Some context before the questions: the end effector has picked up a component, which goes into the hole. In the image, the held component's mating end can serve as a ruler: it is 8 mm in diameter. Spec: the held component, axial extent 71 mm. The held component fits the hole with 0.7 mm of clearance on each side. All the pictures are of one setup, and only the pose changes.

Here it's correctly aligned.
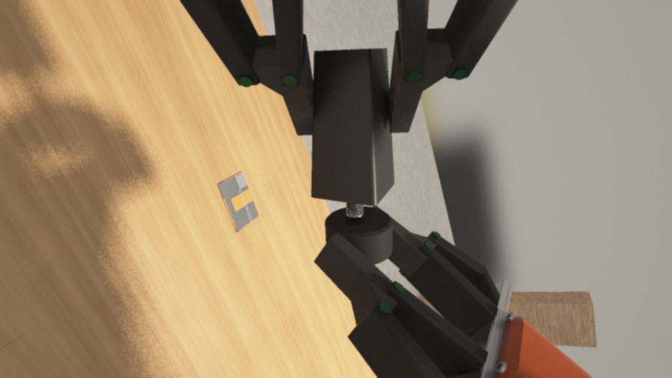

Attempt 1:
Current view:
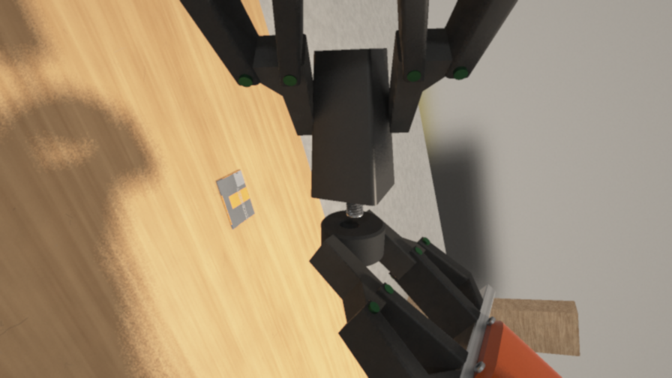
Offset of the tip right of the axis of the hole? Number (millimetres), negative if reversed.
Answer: +2
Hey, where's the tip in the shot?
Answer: (354, 214)
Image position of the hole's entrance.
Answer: (349, 223)
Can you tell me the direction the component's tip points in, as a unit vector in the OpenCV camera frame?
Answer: [0.04, 0.93, 0.35]

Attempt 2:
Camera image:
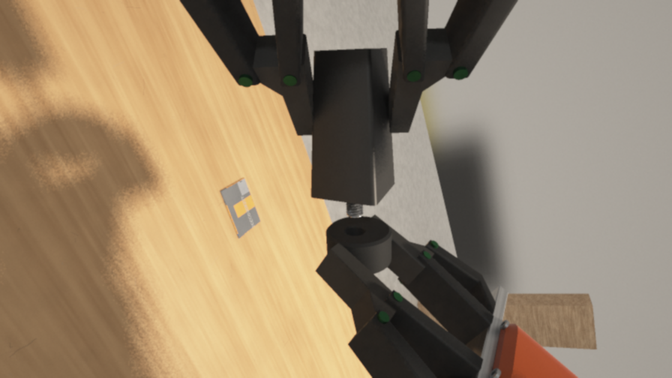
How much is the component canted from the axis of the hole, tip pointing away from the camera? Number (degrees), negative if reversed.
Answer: 0
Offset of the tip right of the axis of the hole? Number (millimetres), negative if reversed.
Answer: 0
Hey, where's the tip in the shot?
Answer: (354, 214)
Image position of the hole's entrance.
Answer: (355, 230)
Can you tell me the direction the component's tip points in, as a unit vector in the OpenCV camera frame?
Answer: [0.04, 0.94, 0.35]

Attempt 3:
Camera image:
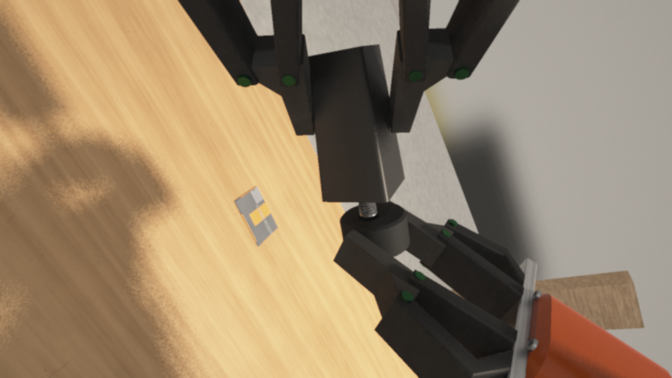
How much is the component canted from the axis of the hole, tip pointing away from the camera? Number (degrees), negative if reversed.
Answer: 0
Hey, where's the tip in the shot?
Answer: (368, 213)
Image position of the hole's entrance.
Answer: (368, 216)
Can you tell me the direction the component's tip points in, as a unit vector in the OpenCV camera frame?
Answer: [0.16, 0.93, 0.33]

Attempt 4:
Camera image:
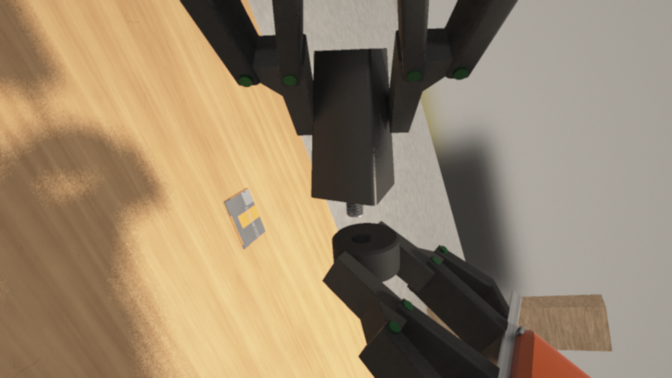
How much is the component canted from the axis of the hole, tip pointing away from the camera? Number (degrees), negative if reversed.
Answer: +1
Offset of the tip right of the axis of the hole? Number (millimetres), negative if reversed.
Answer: -3
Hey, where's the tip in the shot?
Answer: (354, 214)
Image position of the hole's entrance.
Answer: (361, 238)
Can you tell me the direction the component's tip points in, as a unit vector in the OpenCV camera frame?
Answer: [0.04, 0.93, 0.35]

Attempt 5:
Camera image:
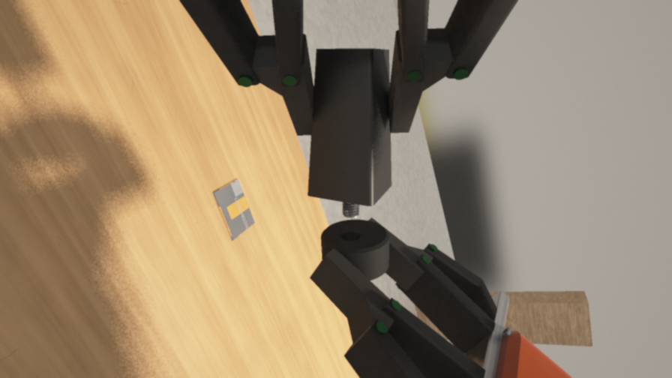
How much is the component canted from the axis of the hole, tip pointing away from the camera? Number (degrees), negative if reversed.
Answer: -1
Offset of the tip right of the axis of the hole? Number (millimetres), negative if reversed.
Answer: 0
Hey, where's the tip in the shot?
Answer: (350, 214)
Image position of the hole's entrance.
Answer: (351, 235)
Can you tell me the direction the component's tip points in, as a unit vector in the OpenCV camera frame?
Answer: [0.00, 0.94, 0.34]

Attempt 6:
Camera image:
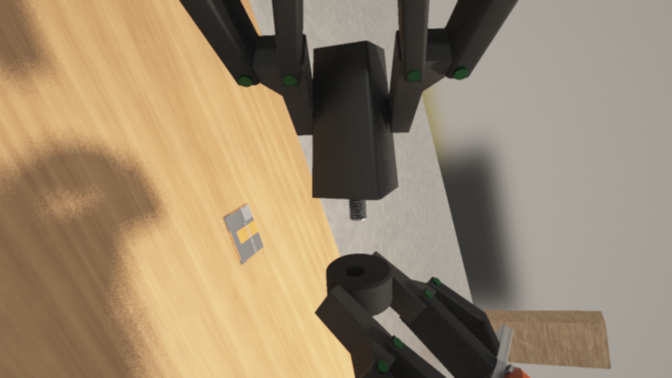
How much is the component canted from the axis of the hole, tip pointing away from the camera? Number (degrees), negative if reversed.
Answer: -8
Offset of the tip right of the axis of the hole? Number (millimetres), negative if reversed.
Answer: +2
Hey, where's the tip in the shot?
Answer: (358, 218)
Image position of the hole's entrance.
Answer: (355, 270)
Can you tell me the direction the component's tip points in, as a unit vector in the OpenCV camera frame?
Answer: [0.06, 0.98, 0.18]

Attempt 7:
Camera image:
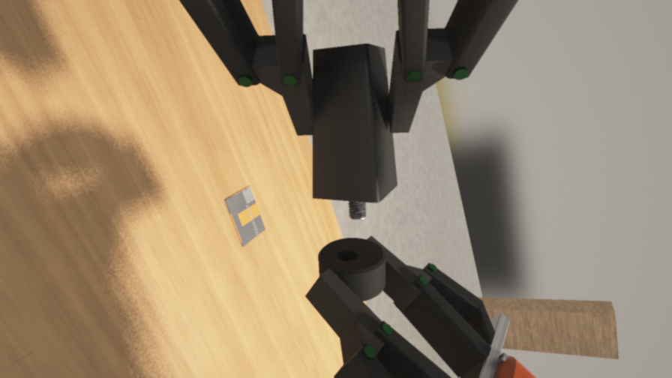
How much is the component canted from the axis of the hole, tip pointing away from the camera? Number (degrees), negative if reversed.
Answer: -6
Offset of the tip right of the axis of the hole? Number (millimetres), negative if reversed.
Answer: +5
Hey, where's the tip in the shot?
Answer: (357, 217)
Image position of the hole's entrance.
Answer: (347, 254)
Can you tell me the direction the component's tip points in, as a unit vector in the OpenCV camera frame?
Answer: [0.06, 0.96, 0.26]
